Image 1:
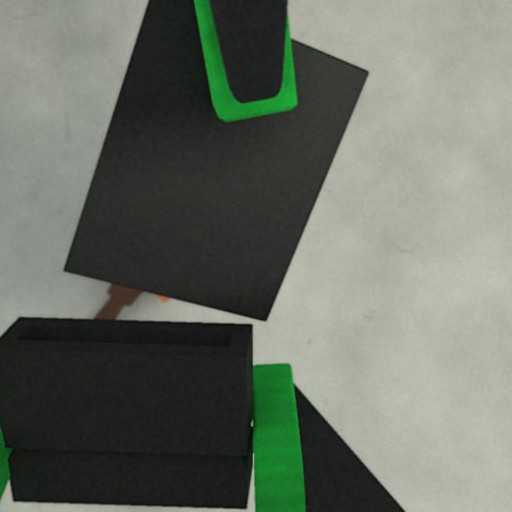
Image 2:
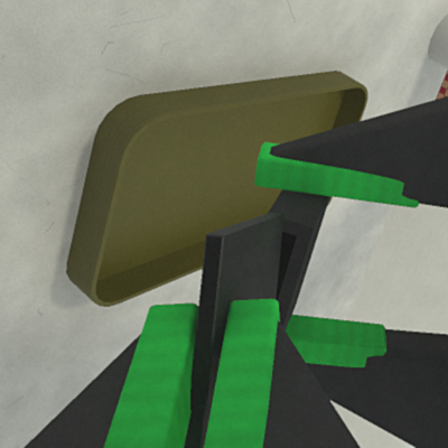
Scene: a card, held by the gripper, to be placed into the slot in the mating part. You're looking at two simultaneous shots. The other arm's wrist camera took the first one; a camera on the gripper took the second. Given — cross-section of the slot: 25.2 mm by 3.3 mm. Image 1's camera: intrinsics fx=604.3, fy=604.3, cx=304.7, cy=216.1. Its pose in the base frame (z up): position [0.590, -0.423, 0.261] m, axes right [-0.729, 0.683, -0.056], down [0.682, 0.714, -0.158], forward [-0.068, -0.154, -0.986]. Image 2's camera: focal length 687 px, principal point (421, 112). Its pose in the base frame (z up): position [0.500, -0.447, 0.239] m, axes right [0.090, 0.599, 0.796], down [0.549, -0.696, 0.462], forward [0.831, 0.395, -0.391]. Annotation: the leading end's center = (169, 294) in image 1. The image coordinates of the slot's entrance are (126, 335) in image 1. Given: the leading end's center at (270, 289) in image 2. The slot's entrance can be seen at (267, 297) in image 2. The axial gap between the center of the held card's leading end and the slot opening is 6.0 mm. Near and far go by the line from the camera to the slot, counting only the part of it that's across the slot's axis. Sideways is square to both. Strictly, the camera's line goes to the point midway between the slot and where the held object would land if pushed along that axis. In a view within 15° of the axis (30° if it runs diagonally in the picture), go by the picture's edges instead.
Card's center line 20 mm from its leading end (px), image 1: (228, 135)
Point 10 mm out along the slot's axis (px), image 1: (120, 259)
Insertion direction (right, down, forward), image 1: [-0.03, 0.95, 0.33]
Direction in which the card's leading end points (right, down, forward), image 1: [-0.37, 0.90, 0.23]
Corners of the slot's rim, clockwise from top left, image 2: (277, 229), (297, 235), (258, 360), (240, 354)
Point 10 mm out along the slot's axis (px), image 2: (250, 332)
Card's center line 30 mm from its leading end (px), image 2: (209, 339)
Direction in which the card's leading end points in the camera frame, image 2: [0.01, 0.07, 1.00]
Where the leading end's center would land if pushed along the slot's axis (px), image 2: (279, 270)
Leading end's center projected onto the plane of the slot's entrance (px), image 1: (172, 339)

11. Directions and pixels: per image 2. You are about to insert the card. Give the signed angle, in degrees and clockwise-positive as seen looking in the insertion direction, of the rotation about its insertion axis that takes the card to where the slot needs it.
+14.0°

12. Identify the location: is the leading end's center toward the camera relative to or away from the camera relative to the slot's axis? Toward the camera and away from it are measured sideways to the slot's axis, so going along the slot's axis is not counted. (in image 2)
Toward

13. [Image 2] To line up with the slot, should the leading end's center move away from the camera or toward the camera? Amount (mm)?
Away, 5.6 mm

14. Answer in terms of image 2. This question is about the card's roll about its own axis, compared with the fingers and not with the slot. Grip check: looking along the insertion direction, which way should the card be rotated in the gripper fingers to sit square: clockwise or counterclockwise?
Counterclockwise

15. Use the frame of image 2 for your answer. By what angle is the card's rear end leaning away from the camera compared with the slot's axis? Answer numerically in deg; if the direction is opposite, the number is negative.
-19.5

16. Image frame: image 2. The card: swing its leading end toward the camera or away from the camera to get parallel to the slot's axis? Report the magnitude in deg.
Toward, 19.5°
